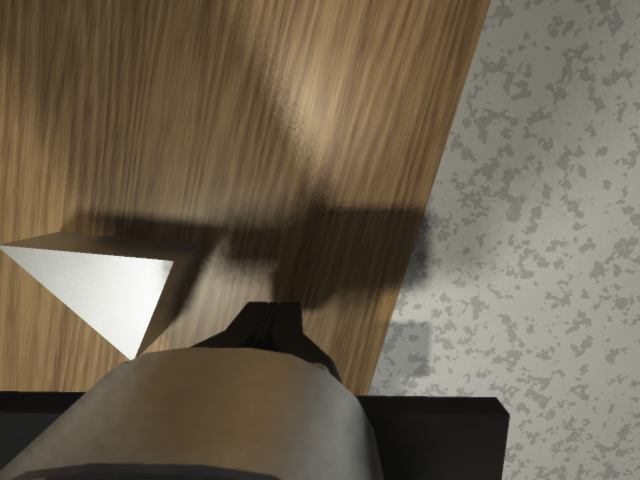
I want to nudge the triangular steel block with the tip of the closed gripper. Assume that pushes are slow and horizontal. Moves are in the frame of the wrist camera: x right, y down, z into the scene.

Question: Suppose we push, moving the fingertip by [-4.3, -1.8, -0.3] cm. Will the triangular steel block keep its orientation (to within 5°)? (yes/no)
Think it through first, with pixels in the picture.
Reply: The push goes from [274, 321] to [156, 274].
In the picture, it goes mostly left.
The center of mass is at [124, 279]. Projected to the push's height, it's at [119, 281].
The push's line passes above the center of mass.
Pushing left, above the center of mass, turns it counterclockwise.
Answer: no
